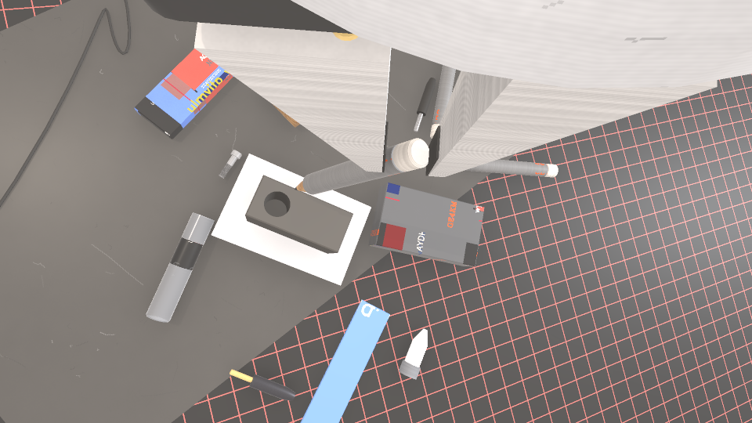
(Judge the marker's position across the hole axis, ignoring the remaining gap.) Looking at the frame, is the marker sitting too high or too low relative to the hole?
Too high
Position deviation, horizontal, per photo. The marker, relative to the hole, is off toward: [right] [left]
Right
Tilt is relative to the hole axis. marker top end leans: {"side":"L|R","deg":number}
{"side":"R","deg":21}
